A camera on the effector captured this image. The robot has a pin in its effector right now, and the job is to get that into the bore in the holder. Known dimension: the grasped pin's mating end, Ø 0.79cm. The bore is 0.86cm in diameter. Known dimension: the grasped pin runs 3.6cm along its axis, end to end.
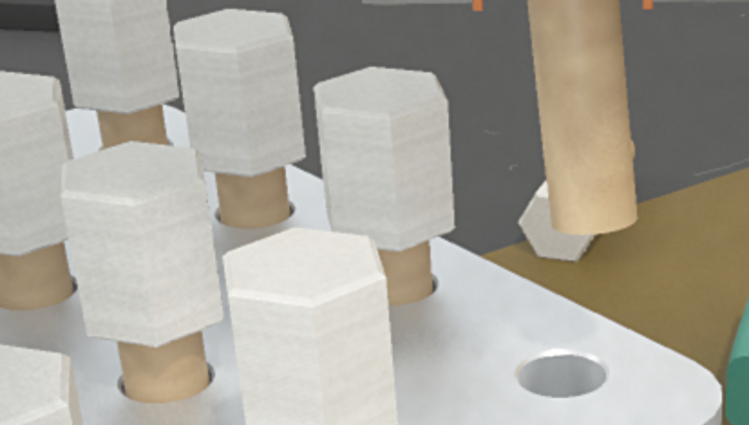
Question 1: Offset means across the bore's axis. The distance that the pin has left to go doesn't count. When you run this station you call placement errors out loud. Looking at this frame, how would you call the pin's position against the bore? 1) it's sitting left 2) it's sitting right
2

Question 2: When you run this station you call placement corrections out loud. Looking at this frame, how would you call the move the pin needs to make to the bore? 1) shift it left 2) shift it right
1

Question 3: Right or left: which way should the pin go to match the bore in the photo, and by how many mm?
Left, 3.2 mm

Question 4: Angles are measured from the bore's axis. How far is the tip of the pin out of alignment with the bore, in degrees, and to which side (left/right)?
4.7 degrees, right

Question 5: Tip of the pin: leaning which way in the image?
Right

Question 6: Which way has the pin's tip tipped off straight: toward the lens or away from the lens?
Toward the lens, by 8.4°.
